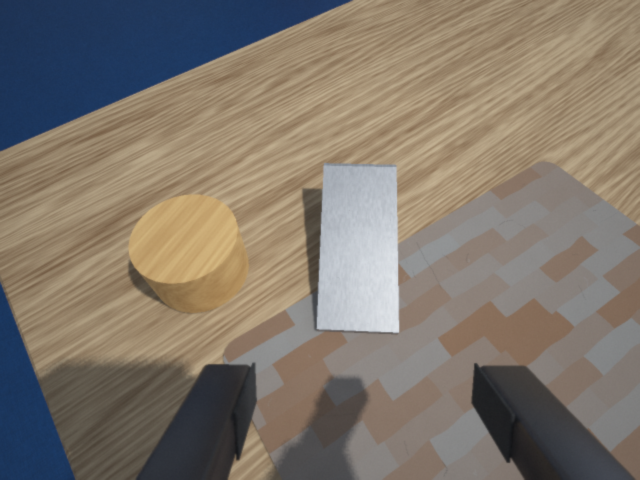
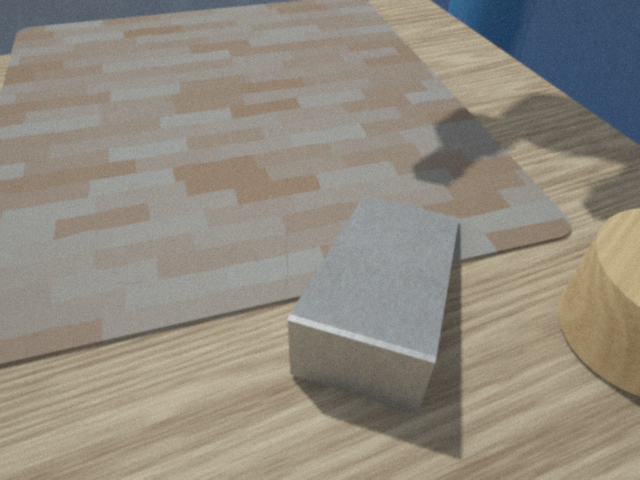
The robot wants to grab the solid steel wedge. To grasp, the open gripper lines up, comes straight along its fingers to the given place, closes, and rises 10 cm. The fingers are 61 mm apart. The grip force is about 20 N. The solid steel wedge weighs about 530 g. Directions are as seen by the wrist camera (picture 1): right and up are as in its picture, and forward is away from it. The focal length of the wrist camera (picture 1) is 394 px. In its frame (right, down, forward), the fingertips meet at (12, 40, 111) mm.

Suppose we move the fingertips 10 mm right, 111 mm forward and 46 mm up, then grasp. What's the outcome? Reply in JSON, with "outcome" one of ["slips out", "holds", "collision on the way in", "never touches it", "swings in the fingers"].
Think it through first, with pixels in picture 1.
Open fingertips: (305, 229) and (413, 229)
Their height above the table: 17 mm
Way in: clear.
The fingers overlap it by 6 mm from their tips.
Width at the pads: 42 mm
Once gripped, the pads press on it head-on.
Weight: about 530 g
Center of mass: (358, 230)
The pads can hold that.
Answer: {"outcome": "holds"}
